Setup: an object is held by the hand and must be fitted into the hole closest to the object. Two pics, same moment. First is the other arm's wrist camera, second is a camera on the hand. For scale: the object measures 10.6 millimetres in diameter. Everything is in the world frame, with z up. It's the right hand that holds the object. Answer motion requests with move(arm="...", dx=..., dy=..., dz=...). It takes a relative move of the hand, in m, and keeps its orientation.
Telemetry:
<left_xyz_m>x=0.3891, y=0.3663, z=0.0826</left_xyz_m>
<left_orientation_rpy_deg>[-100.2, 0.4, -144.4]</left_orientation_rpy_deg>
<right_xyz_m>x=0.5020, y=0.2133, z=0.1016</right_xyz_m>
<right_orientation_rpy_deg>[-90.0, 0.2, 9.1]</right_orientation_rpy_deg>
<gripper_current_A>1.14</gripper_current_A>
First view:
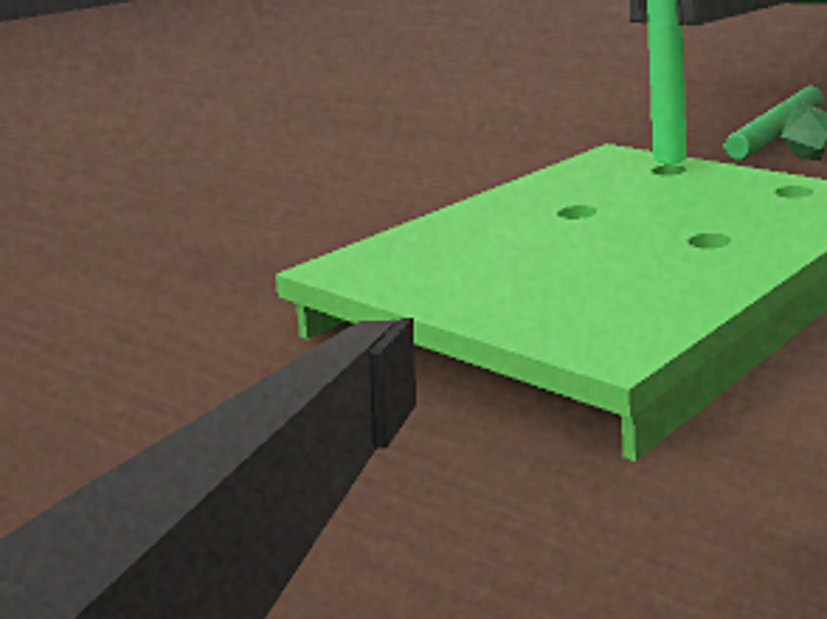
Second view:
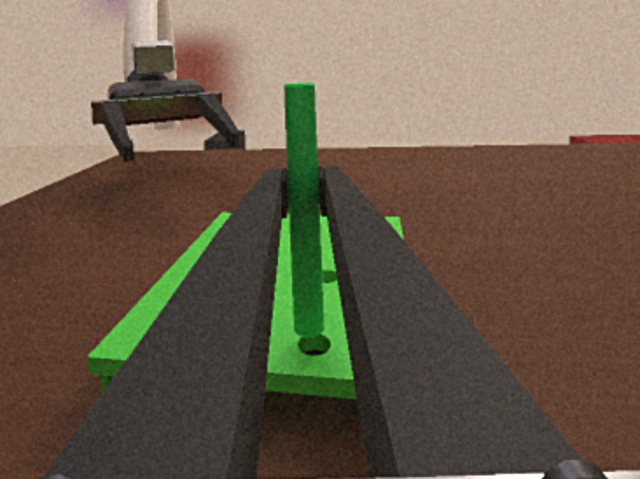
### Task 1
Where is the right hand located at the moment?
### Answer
x=0.5020, y=0.2133, z=0.1016

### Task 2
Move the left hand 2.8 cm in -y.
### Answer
move(arm="left", dx=0.0000, dy=-0.0280, dz=0.0000)
